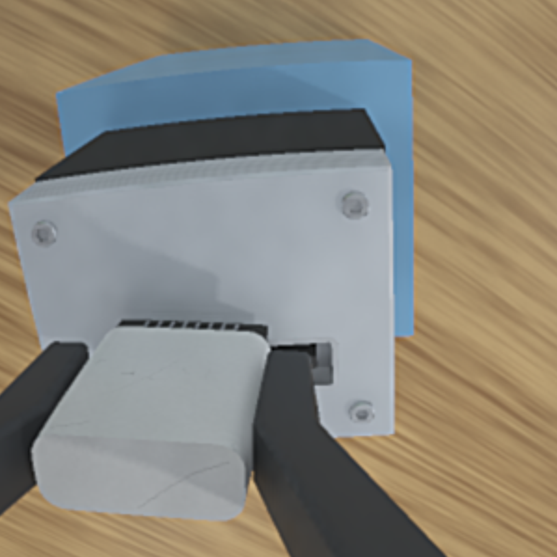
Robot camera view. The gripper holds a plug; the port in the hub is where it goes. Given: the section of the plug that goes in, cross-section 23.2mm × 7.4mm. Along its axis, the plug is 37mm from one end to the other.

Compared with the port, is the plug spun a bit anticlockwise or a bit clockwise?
clockwise
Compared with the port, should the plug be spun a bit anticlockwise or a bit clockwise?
anticlockwise
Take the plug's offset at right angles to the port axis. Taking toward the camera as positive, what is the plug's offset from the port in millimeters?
3.1 mm
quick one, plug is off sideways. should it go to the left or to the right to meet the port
to the right
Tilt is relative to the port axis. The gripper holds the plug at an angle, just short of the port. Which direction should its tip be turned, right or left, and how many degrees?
Left, 3 degrees
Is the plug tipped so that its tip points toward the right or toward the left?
Its tip points toward the right.
